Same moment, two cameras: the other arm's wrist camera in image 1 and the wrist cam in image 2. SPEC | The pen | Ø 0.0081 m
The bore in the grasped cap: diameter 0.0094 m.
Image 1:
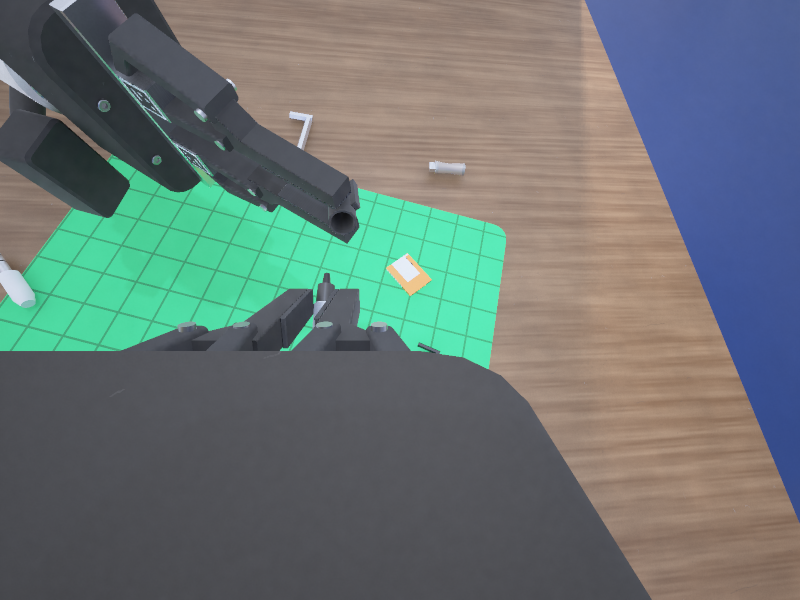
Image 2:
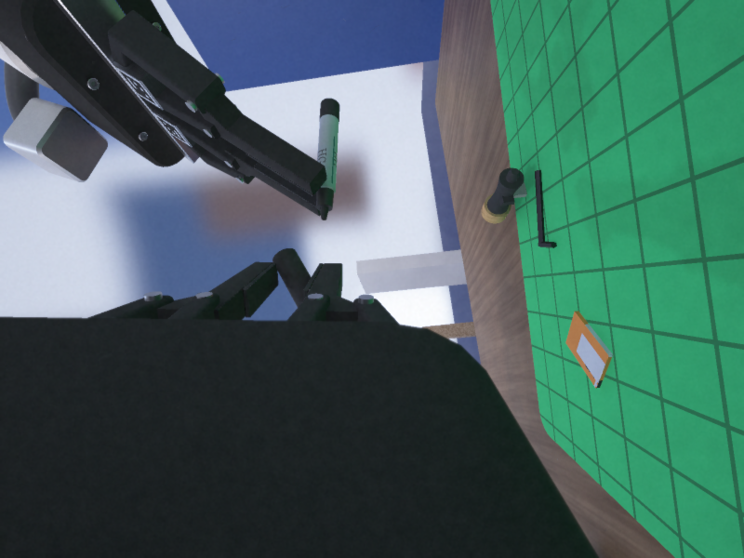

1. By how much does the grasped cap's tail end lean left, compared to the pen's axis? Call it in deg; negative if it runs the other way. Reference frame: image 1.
2
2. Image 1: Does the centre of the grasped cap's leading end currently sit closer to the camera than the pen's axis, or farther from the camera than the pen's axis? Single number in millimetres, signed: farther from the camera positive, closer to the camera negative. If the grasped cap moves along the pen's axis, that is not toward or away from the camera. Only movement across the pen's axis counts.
-20
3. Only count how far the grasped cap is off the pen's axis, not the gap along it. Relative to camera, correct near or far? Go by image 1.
Far
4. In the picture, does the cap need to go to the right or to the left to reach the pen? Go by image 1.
It needs to go to the left.
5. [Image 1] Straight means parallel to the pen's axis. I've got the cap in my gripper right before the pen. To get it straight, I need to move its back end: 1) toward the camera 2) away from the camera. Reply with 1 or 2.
1
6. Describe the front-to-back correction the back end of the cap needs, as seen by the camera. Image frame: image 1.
Leaning toward the camera
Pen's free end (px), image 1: (327, 273)
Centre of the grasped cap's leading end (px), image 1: (342, 222)
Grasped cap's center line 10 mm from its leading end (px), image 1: (342, 211)
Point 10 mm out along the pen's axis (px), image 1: (328, 252)
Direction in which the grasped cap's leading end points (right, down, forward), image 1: [0.14, 0.64, -0.75]
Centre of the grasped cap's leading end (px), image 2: (284, 256)
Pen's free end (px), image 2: (323, 219)
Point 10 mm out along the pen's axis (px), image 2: (322, 239)
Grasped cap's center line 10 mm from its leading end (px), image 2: (293, 272)
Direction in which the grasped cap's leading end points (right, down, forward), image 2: [-0.52, -0.78, 0.36]
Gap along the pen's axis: 15 mm
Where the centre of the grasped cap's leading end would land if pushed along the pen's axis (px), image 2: (286, 226)
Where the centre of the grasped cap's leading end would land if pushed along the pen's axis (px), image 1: (340, 256)
